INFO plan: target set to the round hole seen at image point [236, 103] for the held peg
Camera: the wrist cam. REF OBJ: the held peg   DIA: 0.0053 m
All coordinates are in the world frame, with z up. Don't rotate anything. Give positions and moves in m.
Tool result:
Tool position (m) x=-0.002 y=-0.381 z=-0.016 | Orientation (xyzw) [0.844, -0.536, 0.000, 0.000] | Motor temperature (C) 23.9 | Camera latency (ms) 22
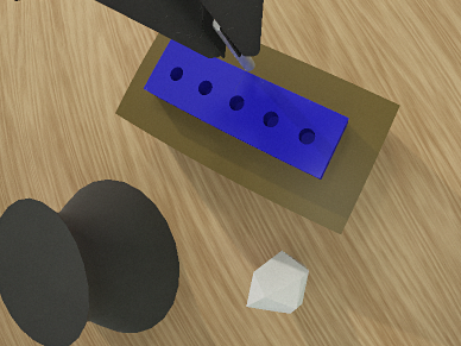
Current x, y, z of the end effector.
x=-0.002 y=-0.381 z=-0.016
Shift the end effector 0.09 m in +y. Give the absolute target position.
x=-0.002 y=-0.291 z=-0.016
